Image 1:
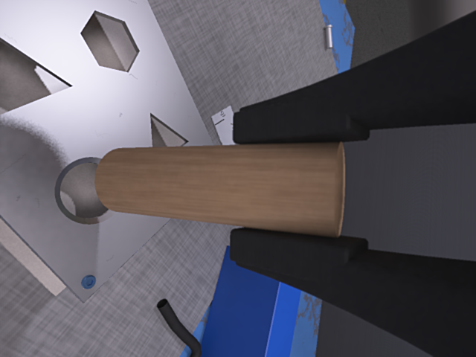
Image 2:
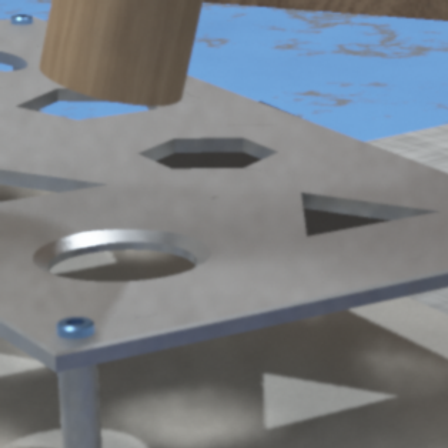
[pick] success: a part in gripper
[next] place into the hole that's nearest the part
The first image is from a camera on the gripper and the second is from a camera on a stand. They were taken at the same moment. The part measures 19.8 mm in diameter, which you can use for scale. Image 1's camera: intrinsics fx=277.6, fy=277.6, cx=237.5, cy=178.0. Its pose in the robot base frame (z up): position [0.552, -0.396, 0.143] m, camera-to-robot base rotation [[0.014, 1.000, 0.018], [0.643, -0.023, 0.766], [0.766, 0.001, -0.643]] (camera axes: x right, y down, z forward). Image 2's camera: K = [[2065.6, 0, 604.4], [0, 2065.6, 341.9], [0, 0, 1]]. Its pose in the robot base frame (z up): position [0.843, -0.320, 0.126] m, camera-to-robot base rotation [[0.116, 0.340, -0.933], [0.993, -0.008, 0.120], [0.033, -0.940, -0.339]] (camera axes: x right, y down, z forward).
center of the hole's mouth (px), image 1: (93, 190)
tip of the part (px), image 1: (123, 180)
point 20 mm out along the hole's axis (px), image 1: (119, 192)
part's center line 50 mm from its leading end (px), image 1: (279, 186)
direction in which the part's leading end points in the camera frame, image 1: [-0.90, -0.03, 0.44]
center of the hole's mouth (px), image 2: (122, 254)
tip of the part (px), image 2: (111, 81)
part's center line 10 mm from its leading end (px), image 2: (125, 12)
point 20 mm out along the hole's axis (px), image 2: (116, 116)
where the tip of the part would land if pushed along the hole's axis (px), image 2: (119, 246)
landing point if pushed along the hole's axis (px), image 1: (90, 179)
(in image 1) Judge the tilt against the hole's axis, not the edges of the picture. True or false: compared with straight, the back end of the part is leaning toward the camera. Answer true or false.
false
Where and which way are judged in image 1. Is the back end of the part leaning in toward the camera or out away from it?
away
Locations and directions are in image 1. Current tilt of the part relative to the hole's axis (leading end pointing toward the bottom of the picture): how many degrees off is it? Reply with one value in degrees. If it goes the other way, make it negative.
-1
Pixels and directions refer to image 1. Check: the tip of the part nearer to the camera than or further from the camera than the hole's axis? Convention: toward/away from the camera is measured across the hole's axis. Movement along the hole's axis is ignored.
nearer
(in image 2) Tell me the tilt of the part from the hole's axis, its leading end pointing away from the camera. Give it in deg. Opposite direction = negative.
4
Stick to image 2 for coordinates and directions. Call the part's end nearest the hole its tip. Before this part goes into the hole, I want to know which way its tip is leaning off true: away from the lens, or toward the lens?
Away from the lens
